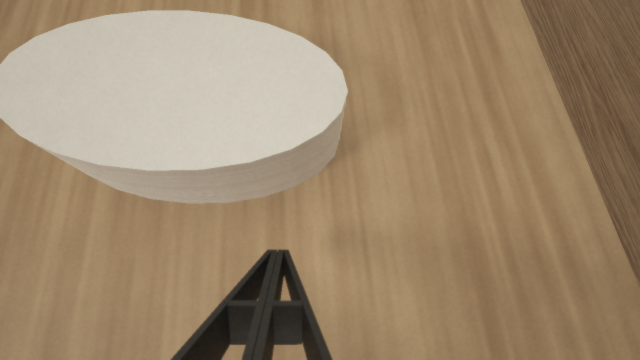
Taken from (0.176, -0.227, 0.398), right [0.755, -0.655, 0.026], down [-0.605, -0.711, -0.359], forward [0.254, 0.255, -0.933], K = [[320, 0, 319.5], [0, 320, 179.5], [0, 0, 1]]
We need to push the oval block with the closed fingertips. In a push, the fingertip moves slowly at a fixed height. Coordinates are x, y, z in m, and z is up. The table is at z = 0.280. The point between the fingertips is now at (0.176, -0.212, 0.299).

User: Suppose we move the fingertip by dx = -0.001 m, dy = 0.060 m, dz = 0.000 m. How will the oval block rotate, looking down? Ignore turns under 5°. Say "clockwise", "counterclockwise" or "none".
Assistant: clockwise
